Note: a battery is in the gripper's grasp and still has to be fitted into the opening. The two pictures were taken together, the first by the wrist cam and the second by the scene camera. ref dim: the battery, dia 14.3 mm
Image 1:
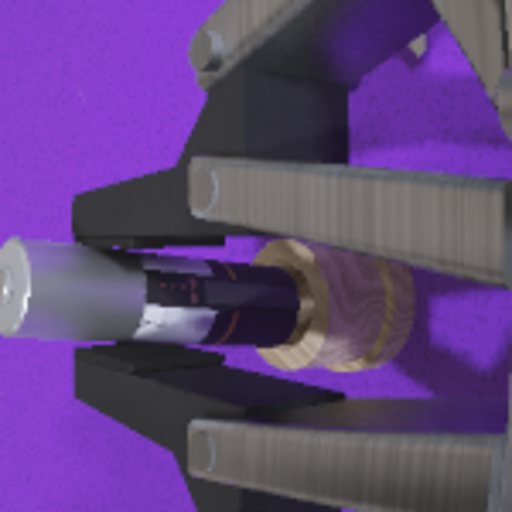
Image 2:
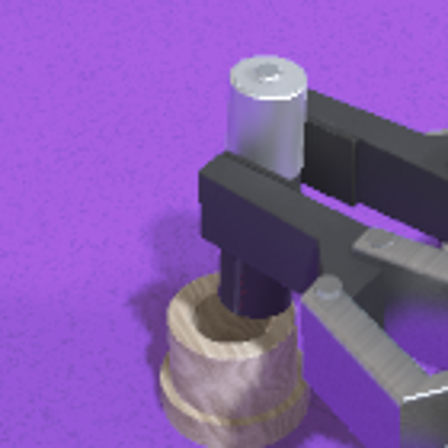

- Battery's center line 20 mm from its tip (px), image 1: (180, 300)
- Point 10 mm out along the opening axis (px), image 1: (240, 307)
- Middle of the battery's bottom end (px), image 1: (273, 307)

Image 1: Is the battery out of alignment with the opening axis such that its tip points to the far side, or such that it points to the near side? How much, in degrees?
2° to the far side

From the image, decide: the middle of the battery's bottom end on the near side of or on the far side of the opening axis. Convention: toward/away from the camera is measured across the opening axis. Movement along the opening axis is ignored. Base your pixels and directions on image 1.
Near side

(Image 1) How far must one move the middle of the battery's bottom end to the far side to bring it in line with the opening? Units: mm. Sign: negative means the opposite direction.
5.7
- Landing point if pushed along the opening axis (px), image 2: (256, 324)
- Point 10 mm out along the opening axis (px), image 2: (229, 273)
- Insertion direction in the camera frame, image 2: [0.07, 0.84, 0.54]
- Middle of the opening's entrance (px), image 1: (282, 304)
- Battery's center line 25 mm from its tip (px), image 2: (261, 188)
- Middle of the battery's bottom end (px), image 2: (255, 296)
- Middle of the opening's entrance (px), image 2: (231, 313)

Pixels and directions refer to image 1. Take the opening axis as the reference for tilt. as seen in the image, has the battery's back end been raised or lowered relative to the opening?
it's been raised.

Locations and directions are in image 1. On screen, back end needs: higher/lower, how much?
Lower, 6°
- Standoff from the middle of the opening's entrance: 7.0 mm
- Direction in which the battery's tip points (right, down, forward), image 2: [-0.01, 0.88, 0.48]
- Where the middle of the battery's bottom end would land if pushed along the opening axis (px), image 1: (302, 305)

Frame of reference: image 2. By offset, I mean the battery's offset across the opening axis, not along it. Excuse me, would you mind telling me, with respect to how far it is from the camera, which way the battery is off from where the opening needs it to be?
Too near the camera

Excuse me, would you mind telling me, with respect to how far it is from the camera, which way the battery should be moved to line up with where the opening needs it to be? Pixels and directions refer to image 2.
Farther from the camera
